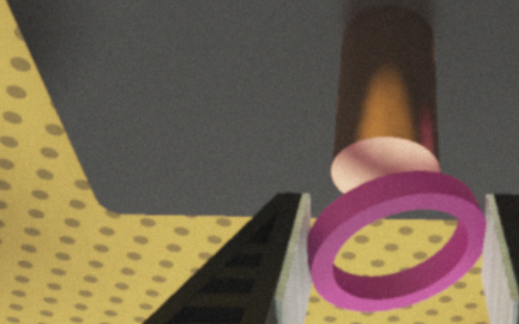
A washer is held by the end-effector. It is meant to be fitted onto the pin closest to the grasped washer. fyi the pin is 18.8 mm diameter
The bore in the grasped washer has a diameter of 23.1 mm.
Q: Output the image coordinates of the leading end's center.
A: (393, 232)
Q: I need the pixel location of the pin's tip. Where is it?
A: (385, 173)
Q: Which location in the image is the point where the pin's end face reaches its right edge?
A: (439, 174)
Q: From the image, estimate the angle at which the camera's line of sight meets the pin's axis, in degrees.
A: 50.4
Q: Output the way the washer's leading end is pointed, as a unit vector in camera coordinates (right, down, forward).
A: [-0.28, -0.69, 0.66]
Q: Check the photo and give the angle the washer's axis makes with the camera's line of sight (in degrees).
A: 53.3
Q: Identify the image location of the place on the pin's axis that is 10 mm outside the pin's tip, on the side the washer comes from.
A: (384, 220)
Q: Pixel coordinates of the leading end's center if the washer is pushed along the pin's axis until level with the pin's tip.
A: (393, 185)
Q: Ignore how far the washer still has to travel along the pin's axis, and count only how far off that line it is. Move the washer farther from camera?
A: No
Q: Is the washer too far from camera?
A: Yes
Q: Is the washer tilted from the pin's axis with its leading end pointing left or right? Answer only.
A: Left
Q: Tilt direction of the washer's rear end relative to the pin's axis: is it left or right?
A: Right
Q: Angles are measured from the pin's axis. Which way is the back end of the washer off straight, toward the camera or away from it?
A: Toward the camera, by 3.5°.
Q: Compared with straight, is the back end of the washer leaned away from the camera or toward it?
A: Toward the camera
